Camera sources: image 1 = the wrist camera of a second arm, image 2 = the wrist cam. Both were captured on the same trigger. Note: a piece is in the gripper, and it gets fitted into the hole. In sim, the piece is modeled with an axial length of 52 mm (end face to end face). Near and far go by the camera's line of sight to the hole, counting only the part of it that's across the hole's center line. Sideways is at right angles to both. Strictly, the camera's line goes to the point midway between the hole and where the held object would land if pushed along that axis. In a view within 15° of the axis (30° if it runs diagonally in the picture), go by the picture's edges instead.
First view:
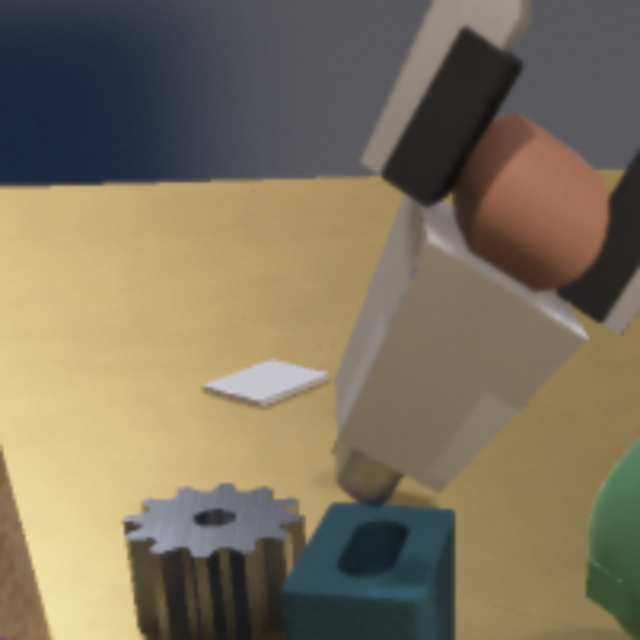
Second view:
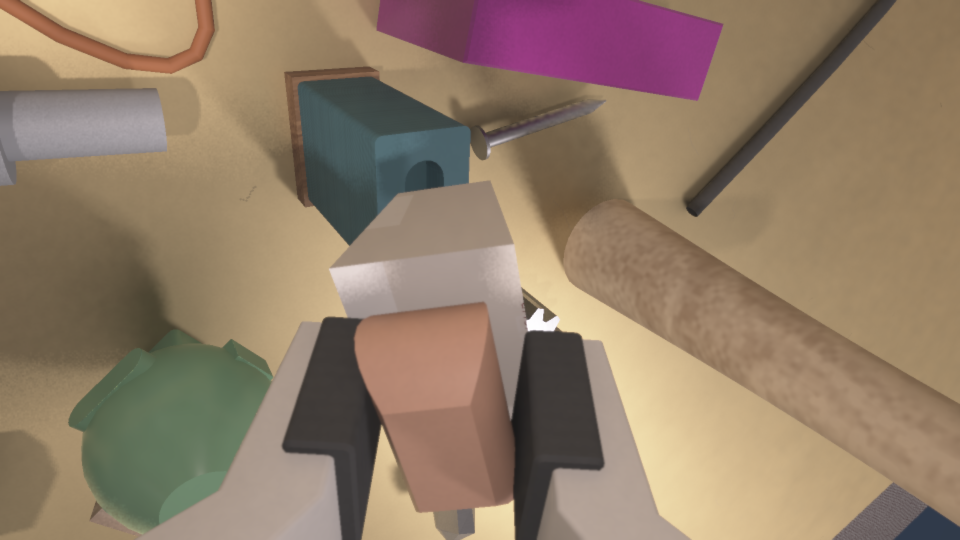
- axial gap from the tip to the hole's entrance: 10.7 mm
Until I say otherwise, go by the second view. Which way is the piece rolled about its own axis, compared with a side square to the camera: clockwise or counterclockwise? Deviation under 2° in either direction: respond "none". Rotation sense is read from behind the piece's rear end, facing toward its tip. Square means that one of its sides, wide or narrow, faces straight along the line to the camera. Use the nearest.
counterclockwise
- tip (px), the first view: (357, 478)
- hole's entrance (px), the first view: (373, 547)
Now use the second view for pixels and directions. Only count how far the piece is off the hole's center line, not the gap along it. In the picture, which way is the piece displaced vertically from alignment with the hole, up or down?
Up
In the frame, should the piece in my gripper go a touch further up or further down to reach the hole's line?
down
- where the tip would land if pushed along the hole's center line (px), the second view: (433, 205)
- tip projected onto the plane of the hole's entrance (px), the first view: (360, 547)
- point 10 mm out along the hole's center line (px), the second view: (448, 226)
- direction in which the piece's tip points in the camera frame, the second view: [0.01, -0.59, 0.81]
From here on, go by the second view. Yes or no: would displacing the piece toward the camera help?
Yes
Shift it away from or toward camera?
Toward
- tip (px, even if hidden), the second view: (459, 226)
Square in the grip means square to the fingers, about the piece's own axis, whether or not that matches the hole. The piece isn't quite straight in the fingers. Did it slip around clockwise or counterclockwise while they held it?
It slipped around counterclockwise, 14 degrees.
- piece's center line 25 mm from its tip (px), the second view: (453, 313)
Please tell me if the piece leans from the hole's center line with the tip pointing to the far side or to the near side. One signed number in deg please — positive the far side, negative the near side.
18
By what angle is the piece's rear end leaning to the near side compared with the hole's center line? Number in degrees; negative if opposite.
18
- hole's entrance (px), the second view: (424, 207)
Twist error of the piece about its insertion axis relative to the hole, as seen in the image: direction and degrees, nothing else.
counterclockwise 14°
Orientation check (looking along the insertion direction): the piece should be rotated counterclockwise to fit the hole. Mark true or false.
False
